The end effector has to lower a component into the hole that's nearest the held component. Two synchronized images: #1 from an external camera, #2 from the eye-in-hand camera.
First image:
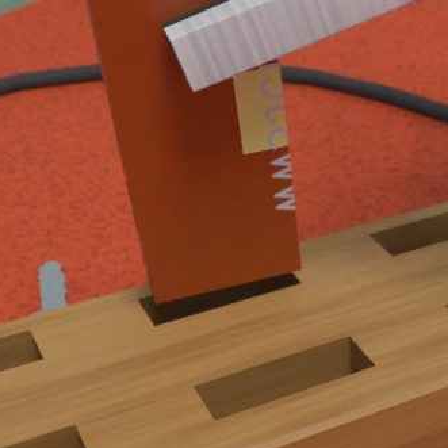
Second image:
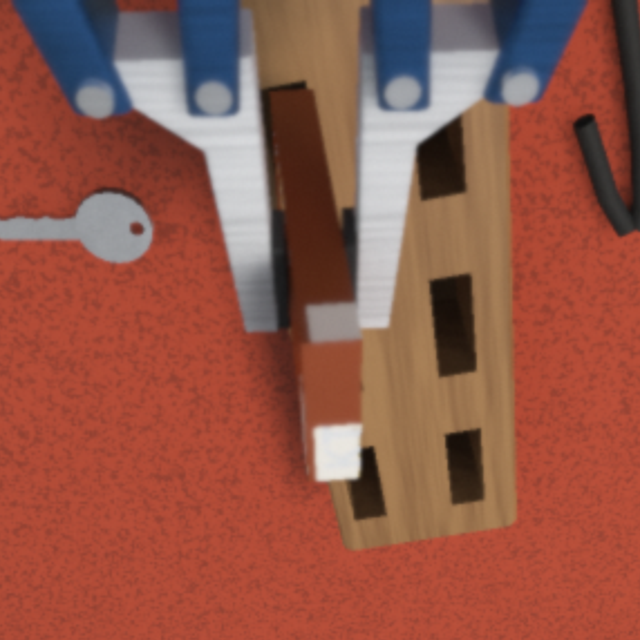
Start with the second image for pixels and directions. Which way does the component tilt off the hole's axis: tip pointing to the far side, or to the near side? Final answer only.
near side
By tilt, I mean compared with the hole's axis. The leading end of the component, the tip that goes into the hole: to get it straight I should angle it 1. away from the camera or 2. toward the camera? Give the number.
1
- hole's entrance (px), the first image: (220, 291)
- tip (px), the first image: (225, 274)
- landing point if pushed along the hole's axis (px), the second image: (294, 152)
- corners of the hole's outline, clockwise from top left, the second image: (255, 90), (305, 80), (331, 218), (286, 226)
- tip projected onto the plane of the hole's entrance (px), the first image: (226, 289)
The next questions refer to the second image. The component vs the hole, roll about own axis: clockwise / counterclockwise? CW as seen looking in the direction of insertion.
clockwise
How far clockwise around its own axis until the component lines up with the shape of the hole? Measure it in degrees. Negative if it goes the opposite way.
-8.9
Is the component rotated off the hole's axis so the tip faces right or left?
left
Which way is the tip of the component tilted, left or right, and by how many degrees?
Left, 2.5 degrees
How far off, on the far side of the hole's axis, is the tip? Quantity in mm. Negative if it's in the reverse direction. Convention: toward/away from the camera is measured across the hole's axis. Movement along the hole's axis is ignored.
-1.3
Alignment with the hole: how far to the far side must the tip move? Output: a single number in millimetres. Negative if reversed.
1.3
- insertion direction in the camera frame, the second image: [-0.06, -0.74, 0.67]
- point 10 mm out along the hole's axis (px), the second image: (297, 178)
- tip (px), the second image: (295, 159)
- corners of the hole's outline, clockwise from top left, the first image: (137, 299), (280, 259), (302, 283), (154, 326)
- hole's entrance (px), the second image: (295, 158)
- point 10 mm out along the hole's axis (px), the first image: (215, 248)
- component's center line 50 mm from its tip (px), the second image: (315, 296)
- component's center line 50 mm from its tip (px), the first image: (185, 34)
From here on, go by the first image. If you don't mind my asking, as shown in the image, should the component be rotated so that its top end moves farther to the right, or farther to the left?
Its top end should move 2.3° farther to the right.
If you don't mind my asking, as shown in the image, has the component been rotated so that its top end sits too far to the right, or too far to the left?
Its top end sits 2.3° too far to the left.
